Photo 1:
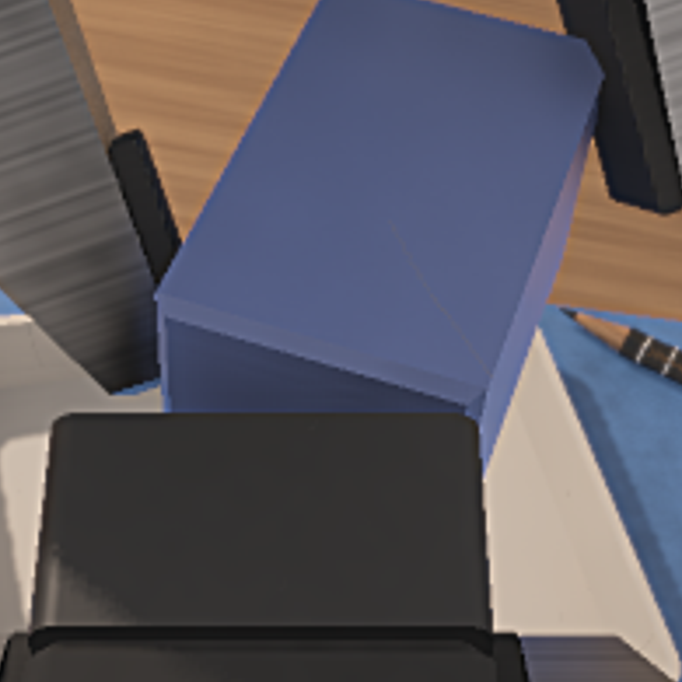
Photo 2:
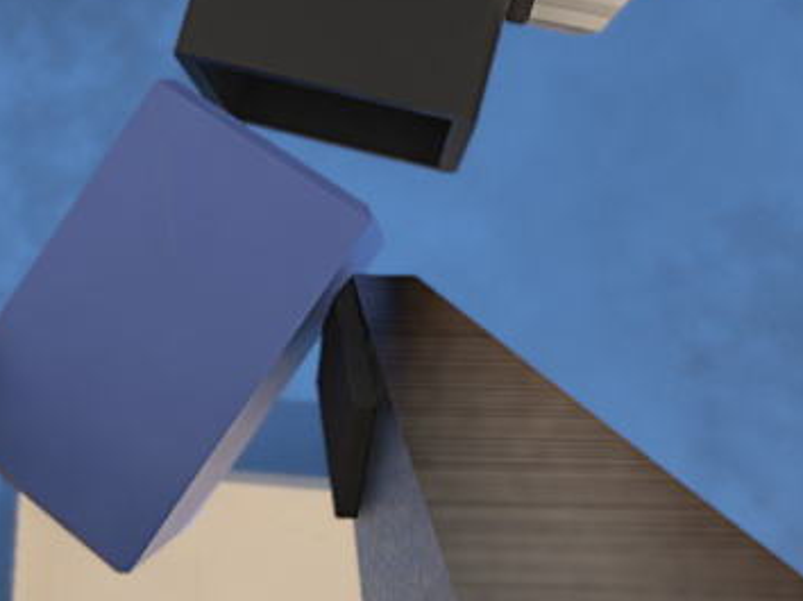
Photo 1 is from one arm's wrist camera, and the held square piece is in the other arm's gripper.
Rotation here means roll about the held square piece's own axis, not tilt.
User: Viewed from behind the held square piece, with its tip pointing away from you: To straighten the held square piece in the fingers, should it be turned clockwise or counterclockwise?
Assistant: clockwise
